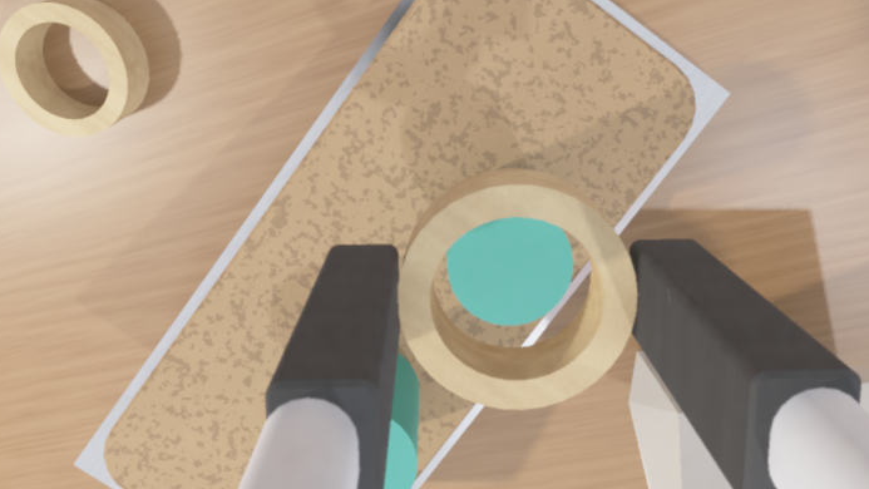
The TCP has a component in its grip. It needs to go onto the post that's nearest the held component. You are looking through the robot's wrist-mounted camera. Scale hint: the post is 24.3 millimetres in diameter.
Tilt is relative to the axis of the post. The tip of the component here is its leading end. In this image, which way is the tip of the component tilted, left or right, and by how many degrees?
Right, 2.8 degrees

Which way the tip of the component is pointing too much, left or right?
It points too much to the right.

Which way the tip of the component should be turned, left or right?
It should be turned to the left.

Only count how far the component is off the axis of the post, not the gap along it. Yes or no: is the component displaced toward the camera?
Yes

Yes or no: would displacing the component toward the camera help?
No

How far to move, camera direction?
7.2 mm away from the camera.
